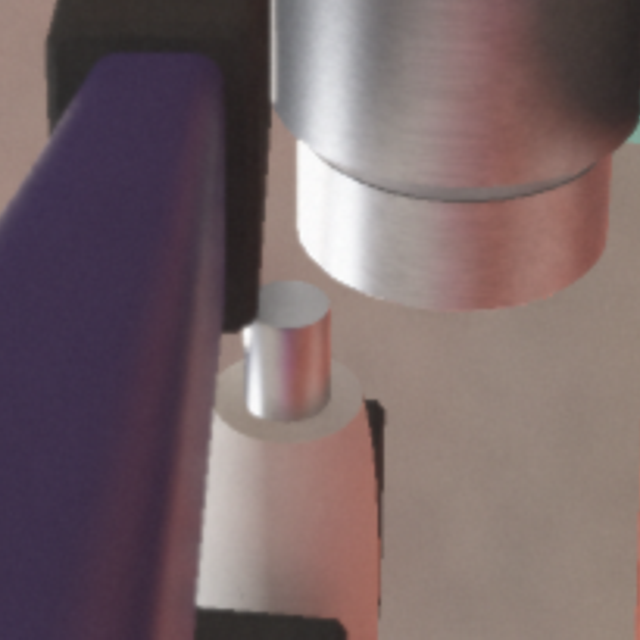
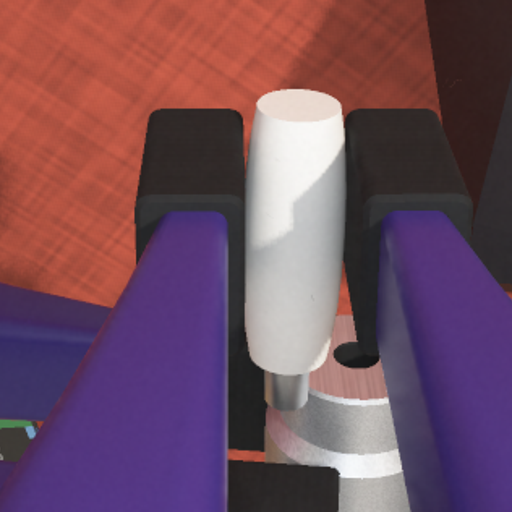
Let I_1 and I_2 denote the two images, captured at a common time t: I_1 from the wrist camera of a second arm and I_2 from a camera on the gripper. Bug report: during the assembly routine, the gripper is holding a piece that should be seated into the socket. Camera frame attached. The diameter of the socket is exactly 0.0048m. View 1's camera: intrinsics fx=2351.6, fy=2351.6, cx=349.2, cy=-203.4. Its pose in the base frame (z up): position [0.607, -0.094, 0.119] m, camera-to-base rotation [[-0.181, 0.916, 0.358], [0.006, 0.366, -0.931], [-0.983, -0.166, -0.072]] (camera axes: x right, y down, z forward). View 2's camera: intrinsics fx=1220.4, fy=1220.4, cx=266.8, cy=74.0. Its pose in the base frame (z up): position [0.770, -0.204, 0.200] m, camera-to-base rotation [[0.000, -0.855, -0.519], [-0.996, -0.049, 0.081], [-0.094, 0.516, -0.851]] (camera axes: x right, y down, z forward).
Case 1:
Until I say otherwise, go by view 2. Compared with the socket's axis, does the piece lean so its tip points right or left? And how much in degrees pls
left, 1°
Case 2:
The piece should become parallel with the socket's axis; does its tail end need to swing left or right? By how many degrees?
left, 1°
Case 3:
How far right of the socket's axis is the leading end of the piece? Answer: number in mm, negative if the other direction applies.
-7.4
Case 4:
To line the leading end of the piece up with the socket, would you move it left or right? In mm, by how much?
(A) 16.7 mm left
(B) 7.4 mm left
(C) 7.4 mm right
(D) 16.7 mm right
C
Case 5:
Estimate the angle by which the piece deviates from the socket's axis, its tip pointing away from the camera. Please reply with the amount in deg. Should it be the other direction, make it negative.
0
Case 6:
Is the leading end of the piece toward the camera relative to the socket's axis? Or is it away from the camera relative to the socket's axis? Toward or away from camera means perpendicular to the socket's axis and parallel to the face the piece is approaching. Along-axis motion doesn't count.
toward
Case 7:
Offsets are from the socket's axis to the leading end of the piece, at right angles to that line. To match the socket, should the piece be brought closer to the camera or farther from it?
Farther
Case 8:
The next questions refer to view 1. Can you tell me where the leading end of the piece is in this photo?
(287, 304)
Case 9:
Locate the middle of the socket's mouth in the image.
(452, 228)
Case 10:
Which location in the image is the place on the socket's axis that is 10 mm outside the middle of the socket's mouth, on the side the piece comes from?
(446, 382)
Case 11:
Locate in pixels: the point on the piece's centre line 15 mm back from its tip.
(286, 537)
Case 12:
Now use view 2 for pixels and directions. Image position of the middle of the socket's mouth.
(356, 355)
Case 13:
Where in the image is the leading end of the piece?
(286, 398)
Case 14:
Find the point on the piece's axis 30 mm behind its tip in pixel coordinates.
(297, 135)
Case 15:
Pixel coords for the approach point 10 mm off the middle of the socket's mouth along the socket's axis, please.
(360, 276)
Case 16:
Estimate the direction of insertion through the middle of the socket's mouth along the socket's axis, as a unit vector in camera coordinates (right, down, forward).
[-0.02, 0.93, 0.37]
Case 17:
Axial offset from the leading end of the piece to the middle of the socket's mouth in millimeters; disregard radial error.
0.2 mm
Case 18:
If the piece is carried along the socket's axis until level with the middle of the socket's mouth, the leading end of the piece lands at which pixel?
(285, 399)
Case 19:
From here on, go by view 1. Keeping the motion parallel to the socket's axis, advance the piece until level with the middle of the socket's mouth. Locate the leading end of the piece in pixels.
(287, 300)
